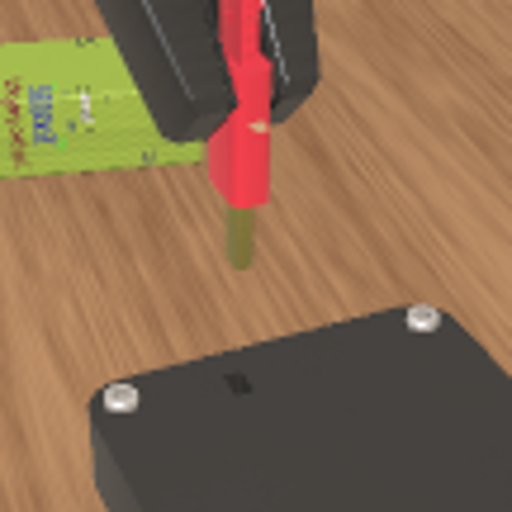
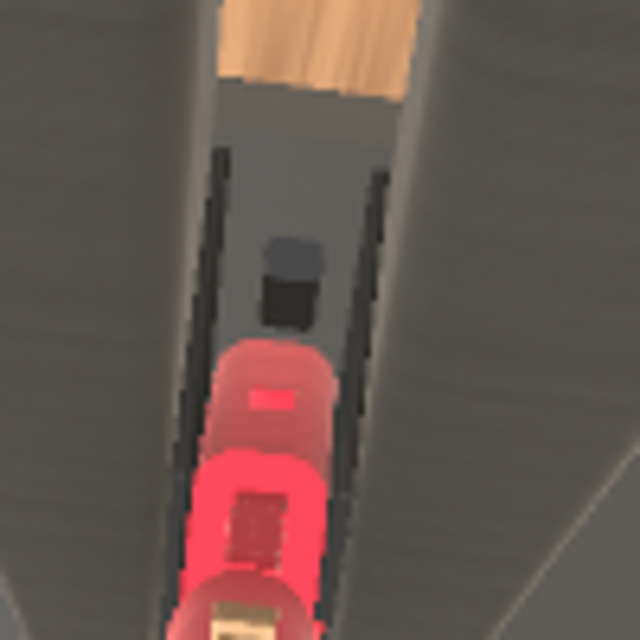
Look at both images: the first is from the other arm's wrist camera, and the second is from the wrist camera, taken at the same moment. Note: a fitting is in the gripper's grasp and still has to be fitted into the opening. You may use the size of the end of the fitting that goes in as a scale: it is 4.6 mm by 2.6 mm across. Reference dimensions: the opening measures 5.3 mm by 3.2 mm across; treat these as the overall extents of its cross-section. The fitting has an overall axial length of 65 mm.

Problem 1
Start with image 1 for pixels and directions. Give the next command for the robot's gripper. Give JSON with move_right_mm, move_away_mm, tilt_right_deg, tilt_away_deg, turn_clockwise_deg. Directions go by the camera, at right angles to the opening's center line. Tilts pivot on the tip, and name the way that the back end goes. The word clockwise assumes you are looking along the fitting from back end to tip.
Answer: {"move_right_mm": 0.2, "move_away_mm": 0.2, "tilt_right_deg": 0, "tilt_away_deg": 0, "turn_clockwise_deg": 0}
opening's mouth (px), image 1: (238, 383)
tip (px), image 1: (238, 261)
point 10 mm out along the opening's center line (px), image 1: (238, 331)
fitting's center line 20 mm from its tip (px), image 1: (238, 137)
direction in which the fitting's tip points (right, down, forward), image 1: [-0.01, 0.78, 0.63]
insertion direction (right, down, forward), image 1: [-0.01, 0.77, 0.63]
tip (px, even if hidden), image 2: (274, 388)
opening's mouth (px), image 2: (291, 284)
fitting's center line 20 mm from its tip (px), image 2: (260, 498)
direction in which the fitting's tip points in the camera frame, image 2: [0.01, -0.41, 0.91]
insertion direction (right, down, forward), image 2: [0.01, -0.42, 0.91]
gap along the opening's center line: 22.7 mm
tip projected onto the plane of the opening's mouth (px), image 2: (287, 286)
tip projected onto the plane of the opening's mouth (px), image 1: (237, 384)
